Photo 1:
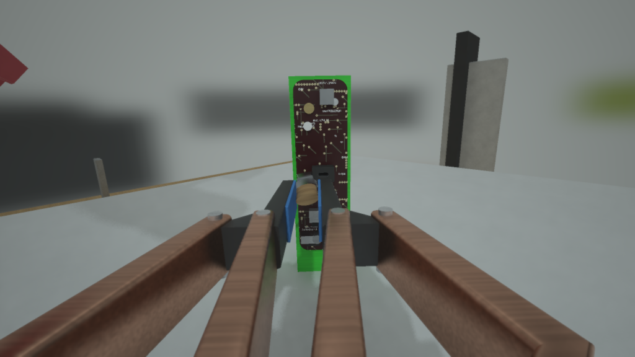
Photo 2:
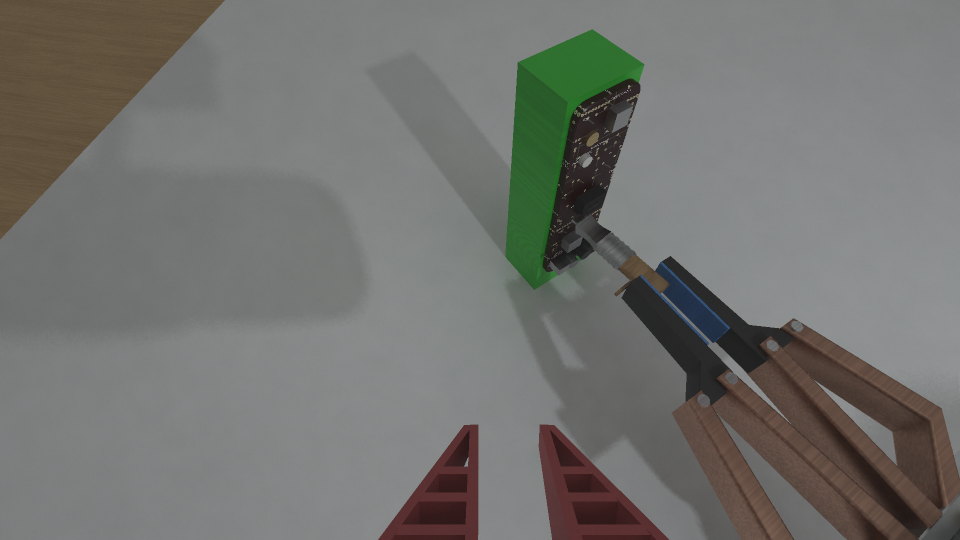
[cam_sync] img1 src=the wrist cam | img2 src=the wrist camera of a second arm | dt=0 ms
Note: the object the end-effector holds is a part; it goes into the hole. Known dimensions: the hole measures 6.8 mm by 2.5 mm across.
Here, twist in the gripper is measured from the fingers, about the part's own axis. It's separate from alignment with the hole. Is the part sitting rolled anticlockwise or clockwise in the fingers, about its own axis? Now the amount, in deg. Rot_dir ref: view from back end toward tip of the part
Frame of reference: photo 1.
Hard to tell from this view: somewhere between 4° clockwise and 24° anticlockwise. A closer look or another angle would help.
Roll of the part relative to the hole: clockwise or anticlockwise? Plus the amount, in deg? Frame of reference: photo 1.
Unclear from this view: somewhere between 4° anticlockwise and 32° anticlockwise. A closer look or another angle would help.
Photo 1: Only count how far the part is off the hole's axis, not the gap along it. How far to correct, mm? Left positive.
-12 mm
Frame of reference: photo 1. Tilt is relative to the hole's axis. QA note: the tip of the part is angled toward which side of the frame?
Left
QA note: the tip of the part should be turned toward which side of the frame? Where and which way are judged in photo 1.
Right
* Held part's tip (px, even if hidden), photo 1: (305, 176)
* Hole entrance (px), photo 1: (323, 174)
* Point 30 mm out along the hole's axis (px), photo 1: (325, 186)
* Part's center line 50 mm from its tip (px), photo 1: (307, 197)
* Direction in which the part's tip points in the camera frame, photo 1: [-0.08, -0.21, 0.97]
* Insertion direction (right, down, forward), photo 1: [-0.05, -0.23, 0.97]
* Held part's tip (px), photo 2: (575, 217)
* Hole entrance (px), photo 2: (594, 205)
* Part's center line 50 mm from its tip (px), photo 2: (653, 285)
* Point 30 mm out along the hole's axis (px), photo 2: (637, 244)
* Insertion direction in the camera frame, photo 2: [-0.57, -0.69, 0.44]
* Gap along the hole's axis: 0 mm
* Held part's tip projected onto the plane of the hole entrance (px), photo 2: (575, 216)
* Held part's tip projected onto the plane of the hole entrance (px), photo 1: (305, 176)
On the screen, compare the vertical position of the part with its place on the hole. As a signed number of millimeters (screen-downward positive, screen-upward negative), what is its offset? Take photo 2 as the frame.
+10 mm
